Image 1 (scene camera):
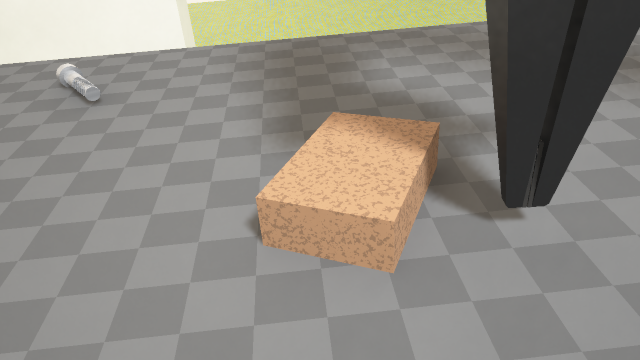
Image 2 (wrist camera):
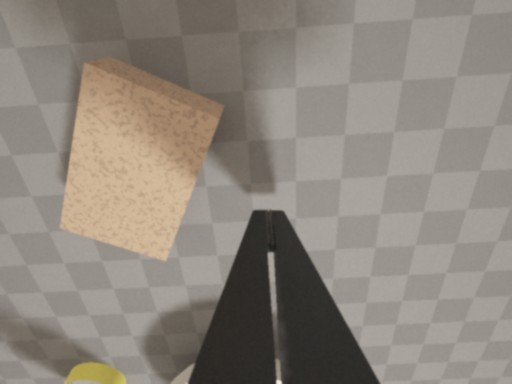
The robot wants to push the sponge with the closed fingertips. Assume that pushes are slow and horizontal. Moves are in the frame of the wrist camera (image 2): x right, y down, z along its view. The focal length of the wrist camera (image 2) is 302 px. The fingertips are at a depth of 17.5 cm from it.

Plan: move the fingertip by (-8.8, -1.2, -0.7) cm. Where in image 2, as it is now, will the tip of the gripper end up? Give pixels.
(110, 192)

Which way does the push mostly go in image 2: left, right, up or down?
left

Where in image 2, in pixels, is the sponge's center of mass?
(140, 168)

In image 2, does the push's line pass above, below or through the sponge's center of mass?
Below it

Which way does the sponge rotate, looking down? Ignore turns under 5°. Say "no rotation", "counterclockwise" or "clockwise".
clockwise

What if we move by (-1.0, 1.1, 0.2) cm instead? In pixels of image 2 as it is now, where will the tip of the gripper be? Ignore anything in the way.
(250, 232)
